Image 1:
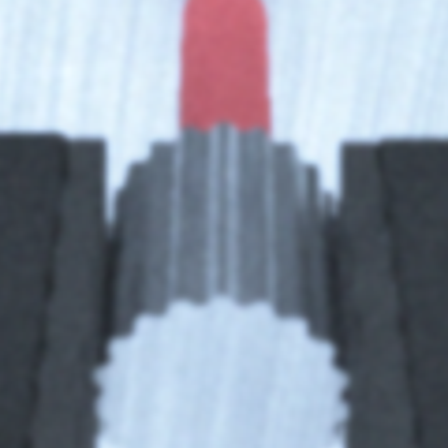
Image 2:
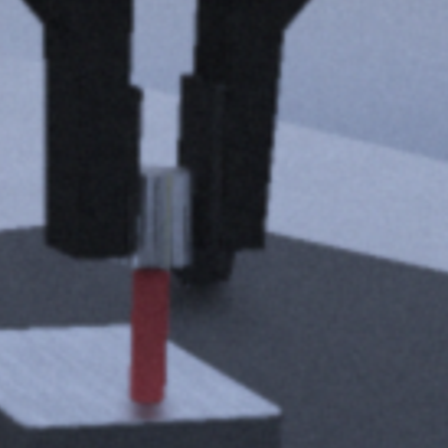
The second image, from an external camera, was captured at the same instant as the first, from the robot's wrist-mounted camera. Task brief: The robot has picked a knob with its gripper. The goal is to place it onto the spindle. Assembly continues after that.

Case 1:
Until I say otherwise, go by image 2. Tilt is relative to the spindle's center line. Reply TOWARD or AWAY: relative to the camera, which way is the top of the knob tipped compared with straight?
AWAY
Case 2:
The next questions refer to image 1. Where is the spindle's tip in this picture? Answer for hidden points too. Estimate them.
(224, 204)
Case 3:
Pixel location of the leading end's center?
(223, 217)
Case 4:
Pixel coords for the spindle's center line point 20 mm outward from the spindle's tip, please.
(225, 421)
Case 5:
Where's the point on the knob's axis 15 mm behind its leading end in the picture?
(221, 385)
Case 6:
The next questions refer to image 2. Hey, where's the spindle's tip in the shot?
(151, 269)
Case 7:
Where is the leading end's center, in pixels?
(152, 261)
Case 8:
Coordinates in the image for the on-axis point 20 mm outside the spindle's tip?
(154, 158)
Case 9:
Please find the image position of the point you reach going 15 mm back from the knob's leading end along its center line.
(153, 177)
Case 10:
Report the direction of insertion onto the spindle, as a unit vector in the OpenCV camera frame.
[-0.03, 0.99, 0.13]
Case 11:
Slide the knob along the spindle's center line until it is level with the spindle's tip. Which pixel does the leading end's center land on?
(151, 269)
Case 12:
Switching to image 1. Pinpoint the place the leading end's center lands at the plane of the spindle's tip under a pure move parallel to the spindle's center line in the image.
(223, 203)
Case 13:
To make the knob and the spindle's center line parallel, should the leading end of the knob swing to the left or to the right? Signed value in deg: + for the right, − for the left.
-0.6
